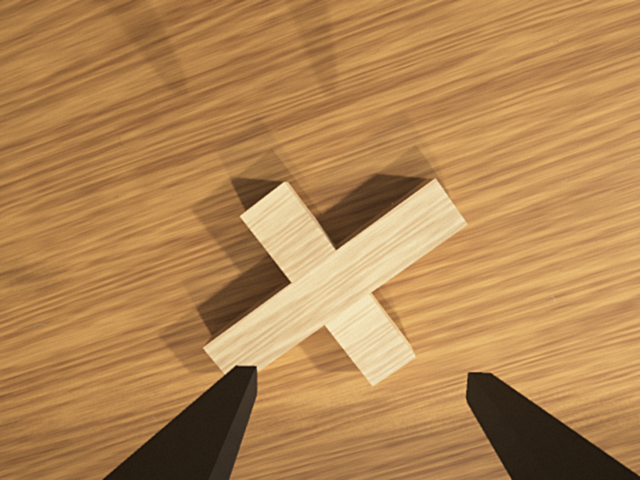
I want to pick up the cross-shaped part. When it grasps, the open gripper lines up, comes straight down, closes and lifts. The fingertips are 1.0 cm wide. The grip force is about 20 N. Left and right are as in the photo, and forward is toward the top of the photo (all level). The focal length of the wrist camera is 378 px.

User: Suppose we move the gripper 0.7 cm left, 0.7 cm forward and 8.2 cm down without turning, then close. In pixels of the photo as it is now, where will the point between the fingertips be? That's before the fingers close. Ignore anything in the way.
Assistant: (334, 281)

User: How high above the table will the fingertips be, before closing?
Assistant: 0.7 cm

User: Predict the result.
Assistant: It's held firmly, and lifts cleanly.

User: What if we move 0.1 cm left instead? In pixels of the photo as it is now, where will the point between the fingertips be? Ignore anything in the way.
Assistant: (357, 381)

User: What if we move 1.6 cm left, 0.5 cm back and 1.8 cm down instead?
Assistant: (310, 366)

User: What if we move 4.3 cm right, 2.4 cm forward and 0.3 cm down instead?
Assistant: (513, 301)

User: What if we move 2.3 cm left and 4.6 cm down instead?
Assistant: (295, 321)
